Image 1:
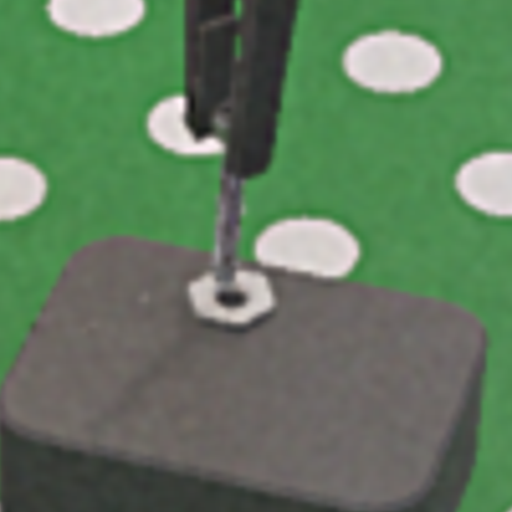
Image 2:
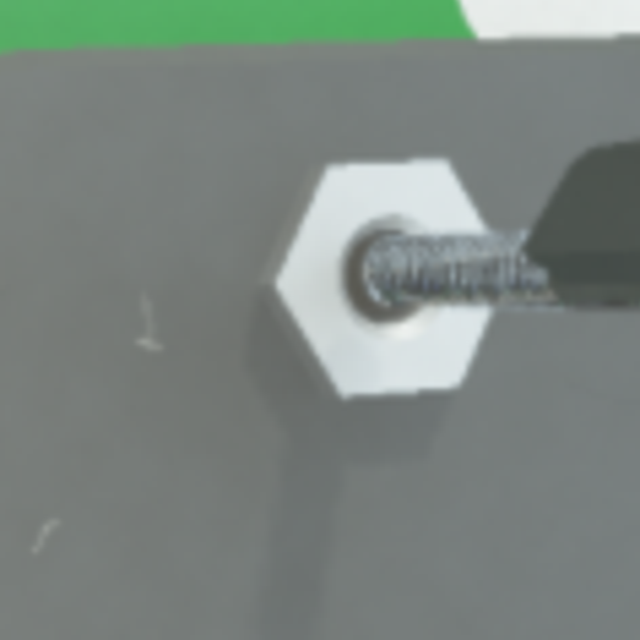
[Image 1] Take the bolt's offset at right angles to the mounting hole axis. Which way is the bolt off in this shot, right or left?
It's off to the left.

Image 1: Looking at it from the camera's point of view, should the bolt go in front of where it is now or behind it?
front

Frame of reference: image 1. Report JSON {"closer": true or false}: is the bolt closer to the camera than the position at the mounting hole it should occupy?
{"closer": false}

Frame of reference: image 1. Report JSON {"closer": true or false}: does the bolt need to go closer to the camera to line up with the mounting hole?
{"closer": true}

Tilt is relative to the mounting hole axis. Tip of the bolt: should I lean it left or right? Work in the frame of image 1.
Right.
